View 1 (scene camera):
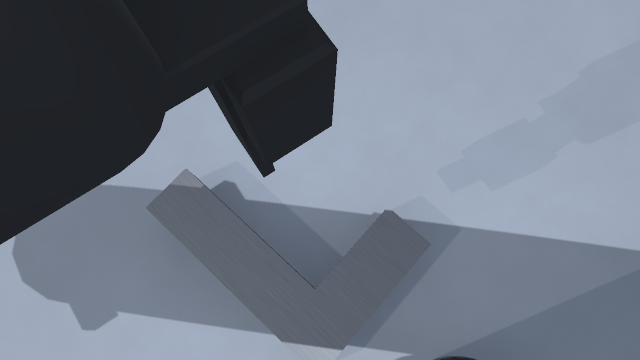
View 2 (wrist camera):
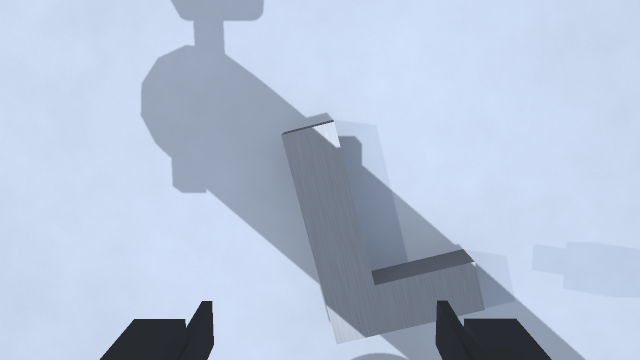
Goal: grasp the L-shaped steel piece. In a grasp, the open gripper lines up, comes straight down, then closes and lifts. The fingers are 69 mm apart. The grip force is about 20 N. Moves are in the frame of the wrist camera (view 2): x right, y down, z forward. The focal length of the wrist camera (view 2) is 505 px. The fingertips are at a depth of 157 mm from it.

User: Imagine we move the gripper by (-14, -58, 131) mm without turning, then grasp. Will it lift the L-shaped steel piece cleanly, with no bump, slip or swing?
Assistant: No
